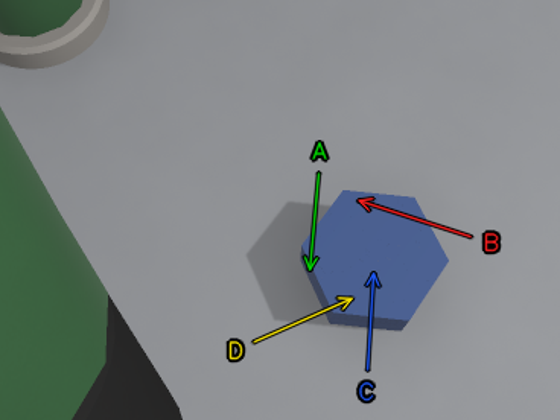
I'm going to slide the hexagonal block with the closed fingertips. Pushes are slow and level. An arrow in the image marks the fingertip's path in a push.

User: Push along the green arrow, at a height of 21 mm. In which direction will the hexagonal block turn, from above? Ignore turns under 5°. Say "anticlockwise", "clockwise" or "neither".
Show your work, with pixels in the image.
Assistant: The push goes from [318, 173] to [309, 269].
In the image, it goes mostly down.
The center of mass is at [372, 260]. Projected to the push's height, it's at [373, 256].
The push's line passes left of the center of mass.
Pushing down, left of the center of mass, turns it counterclockwise.
Answer: anticlockwise
